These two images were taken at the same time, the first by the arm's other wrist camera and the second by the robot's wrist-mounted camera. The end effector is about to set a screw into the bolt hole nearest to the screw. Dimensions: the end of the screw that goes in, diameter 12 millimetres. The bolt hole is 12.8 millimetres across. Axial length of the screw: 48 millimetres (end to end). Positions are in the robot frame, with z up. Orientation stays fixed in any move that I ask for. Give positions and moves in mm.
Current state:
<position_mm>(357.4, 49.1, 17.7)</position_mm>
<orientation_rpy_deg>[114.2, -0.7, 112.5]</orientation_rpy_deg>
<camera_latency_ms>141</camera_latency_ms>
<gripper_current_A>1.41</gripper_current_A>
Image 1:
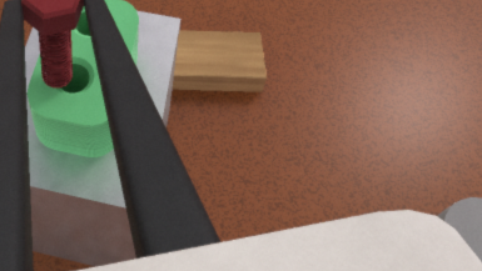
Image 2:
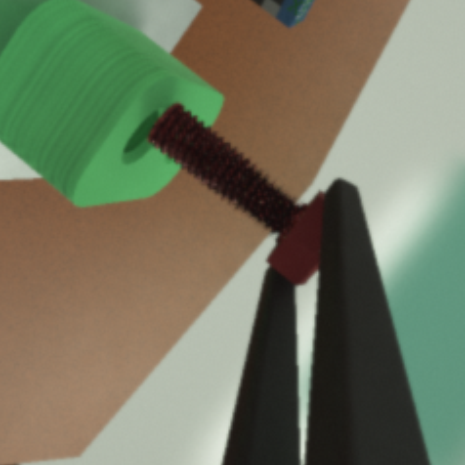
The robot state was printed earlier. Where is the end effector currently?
(357.4, 49.1, 17.7)
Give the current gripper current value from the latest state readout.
1.41 A
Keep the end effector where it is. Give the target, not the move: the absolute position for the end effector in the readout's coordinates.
(357.4, 49.1, 17.7)
